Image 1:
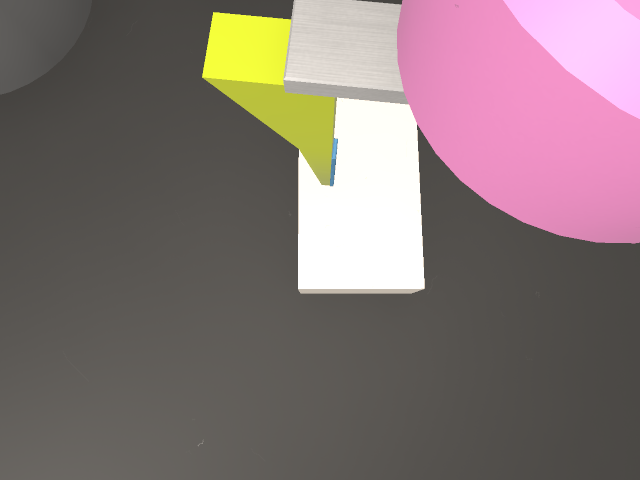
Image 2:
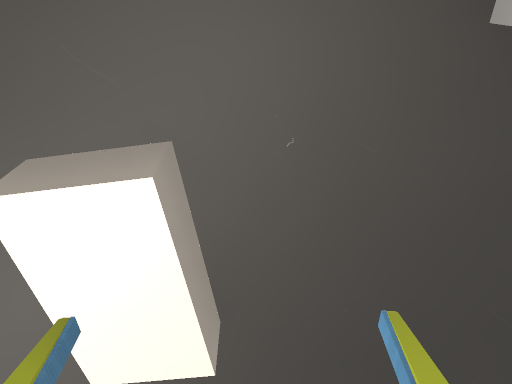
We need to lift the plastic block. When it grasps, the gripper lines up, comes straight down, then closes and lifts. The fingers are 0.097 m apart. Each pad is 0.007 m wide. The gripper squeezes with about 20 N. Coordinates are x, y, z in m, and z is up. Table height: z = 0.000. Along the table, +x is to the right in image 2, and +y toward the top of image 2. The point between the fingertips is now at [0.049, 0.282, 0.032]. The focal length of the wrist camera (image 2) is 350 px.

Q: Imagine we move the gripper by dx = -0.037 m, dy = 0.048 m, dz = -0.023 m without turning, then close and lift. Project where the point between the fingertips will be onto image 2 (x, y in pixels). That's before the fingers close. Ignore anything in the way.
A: [107, 155]

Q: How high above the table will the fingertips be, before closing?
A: 0.010 m

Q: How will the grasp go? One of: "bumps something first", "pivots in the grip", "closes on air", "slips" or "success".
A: slips

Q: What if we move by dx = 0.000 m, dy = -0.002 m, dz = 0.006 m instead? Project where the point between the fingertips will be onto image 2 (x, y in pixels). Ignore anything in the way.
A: [227, 339]

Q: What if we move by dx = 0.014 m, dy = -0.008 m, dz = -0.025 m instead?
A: [267, 281]

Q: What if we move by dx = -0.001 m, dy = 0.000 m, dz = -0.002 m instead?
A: [226, 316]

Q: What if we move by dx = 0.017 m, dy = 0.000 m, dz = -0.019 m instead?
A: [278, 277]
